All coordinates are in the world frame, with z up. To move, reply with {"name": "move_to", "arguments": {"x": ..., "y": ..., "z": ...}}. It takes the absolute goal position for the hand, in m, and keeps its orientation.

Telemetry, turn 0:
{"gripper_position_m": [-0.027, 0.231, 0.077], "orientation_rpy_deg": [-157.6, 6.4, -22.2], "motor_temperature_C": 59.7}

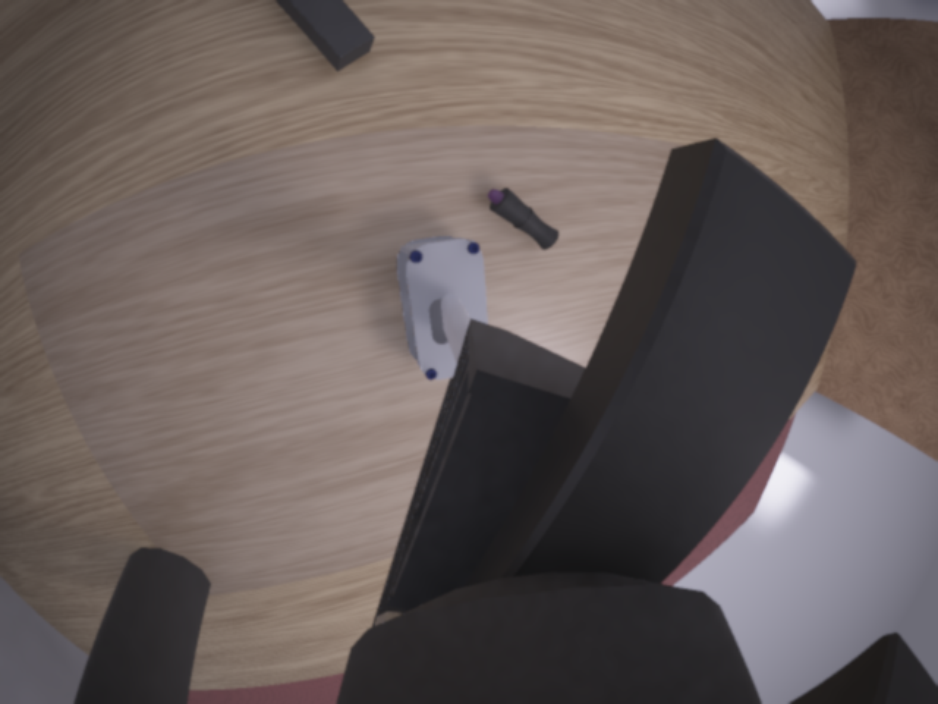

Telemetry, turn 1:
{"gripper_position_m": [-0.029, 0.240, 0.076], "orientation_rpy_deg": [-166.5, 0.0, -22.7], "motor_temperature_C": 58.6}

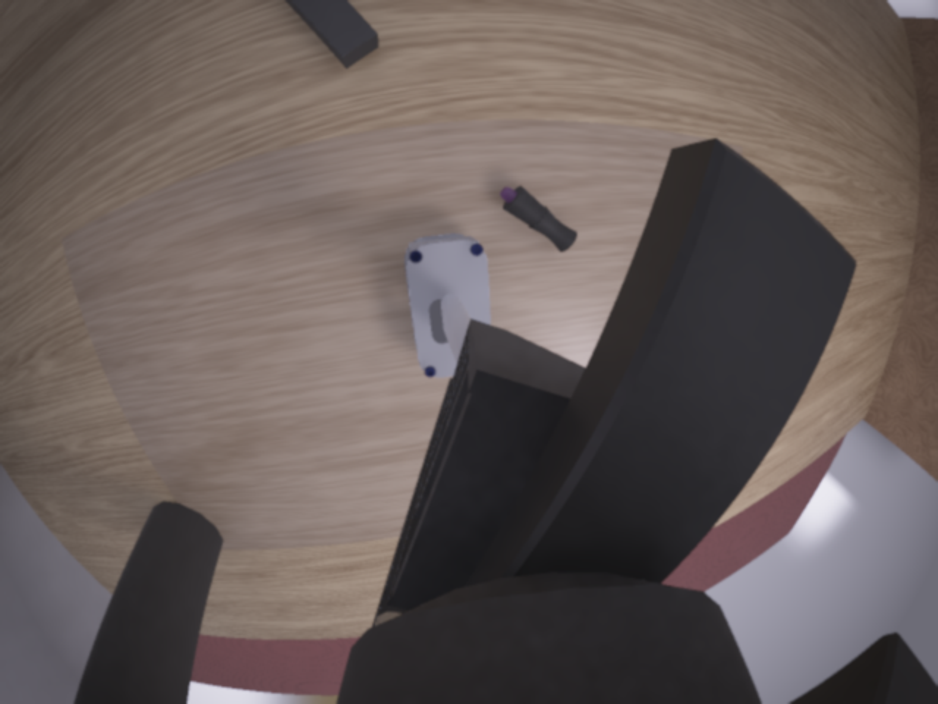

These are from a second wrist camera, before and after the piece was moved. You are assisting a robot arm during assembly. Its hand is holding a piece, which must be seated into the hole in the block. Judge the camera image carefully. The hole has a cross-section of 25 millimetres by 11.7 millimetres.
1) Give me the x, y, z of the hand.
[-0.029, 0.240, 0.076]
